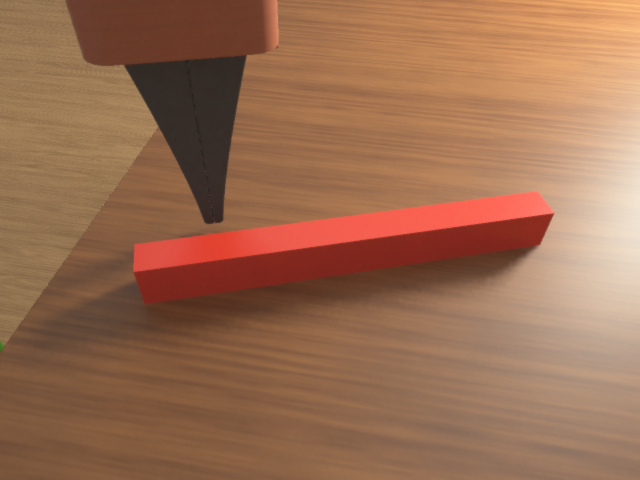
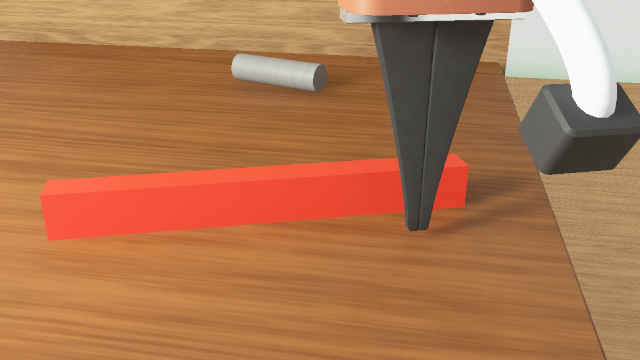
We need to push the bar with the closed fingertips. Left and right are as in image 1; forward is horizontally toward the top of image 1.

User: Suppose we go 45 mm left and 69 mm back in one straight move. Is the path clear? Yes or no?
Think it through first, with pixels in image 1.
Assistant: Path of the gripper's tip: [214, 221] to [119, 301]
Height above the table: 6 mm to 6 mm
After 48 mm, a finger hits the bar at [140, 244].
Answer: No
